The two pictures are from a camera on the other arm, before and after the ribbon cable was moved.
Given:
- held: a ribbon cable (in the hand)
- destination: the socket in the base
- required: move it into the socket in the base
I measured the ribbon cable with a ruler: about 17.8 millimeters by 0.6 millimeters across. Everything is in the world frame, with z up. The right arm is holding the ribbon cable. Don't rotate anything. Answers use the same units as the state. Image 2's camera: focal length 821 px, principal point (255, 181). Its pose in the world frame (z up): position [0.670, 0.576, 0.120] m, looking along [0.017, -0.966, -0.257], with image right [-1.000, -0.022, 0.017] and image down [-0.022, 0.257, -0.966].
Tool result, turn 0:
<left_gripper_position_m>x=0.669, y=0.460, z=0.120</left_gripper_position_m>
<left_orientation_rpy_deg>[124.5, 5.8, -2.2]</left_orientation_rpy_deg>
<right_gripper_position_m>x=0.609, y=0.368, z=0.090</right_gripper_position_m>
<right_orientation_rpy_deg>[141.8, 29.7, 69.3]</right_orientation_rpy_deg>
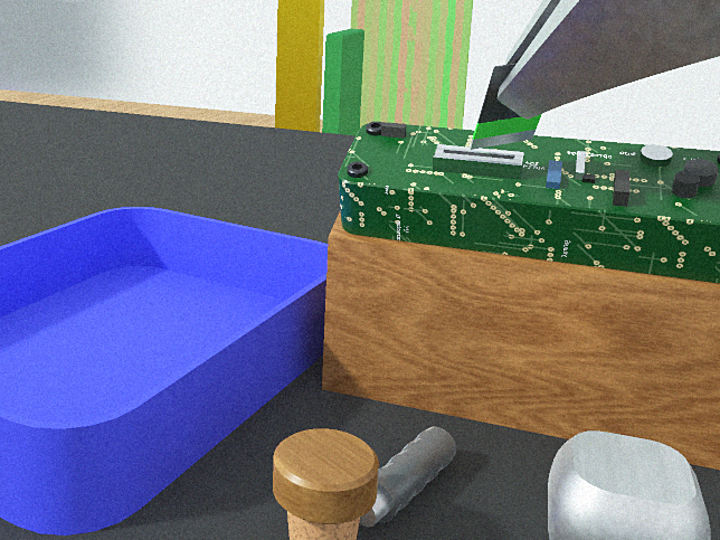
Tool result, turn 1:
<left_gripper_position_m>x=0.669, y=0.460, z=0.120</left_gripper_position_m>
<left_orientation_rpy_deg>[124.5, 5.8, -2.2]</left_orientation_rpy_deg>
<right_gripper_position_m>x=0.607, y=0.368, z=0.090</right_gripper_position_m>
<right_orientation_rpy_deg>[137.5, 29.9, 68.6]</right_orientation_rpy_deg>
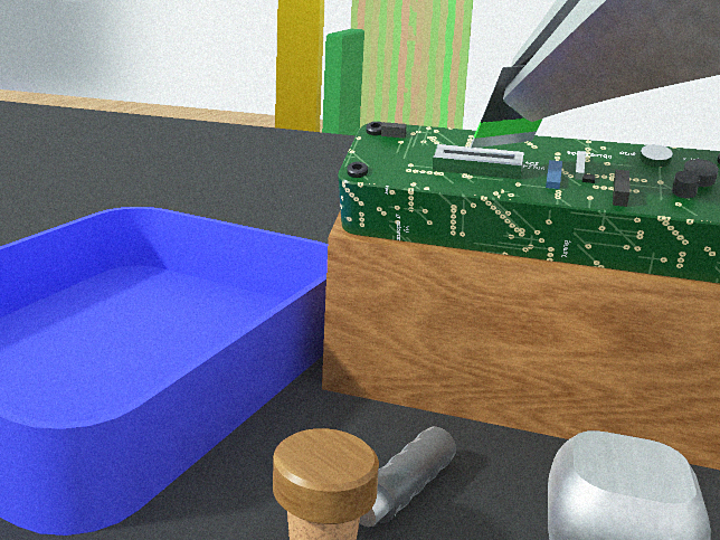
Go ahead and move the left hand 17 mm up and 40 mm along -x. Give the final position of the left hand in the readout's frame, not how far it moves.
x=0.629, y=0.460, z=0.137
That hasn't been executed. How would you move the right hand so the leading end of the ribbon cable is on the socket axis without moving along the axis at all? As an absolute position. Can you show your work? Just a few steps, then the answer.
Now at x=0.607, y=0.368, z=0.090
Move by x=0.005, y=-0.002, z=0.000
x: 0.607 + 0.005 = 0.612
y: 0.368 - 0.002 = 0.366
z: 0.090 + 0.000 = 0.090
So: x=0.612, y=0.366, z=0.090
